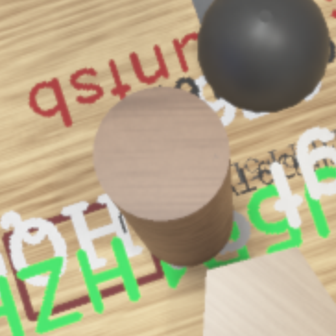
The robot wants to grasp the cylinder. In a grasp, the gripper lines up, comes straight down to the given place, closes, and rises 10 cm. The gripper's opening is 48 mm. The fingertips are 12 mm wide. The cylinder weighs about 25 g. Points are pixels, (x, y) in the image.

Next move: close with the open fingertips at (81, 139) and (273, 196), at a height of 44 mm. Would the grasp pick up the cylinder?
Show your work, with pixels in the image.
Way in: clear.
The fingers overlap it by 21 mm from their tips.
Width at the pads: 28 mm
Once gripped, the pads press on it head-on.
Weight: about 25 g
Center of mass: (175, 191), 3 mm horizontally from the middle of where it's gripped
The pads can hold that.
Answer: Yes.
